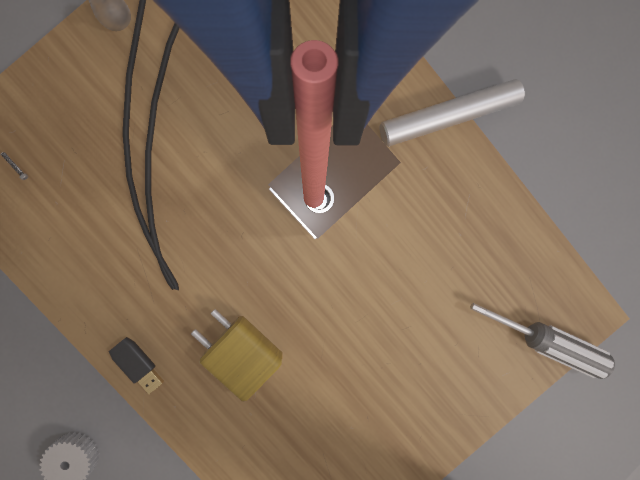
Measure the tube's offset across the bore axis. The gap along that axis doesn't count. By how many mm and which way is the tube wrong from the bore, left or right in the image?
2.8 mm left

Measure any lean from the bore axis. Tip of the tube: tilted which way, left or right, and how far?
2.1° to the right

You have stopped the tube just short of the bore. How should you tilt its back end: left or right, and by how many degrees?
Right, 2.1°

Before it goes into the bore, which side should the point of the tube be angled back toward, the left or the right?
It should be angled back toward the left.

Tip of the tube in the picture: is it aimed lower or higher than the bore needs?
lower

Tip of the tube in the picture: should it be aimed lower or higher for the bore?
higher
